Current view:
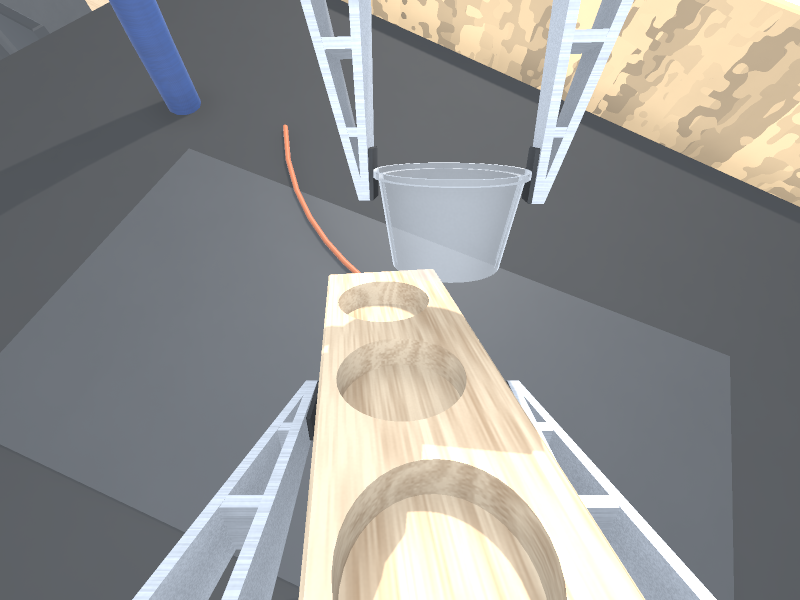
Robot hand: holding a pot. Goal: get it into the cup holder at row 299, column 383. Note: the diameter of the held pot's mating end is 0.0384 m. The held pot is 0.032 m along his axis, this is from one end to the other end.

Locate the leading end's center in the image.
(445, 261)

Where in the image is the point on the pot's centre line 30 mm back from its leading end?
(450, 175)

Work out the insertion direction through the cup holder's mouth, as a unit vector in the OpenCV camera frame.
[0.00, 0.89, 0.45]

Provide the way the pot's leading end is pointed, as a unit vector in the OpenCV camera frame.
[0.00, 0.89, 0.45]

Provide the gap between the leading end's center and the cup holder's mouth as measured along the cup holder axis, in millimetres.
25.2 mm

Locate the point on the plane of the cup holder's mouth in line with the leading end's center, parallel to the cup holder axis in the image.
(441, 321)

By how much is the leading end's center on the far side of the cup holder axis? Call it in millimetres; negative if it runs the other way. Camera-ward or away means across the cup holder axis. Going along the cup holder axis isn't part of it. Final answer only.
-18.9

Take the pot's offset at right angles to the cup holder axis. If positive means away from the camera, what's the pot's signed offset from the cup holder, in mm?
-18.9 mm
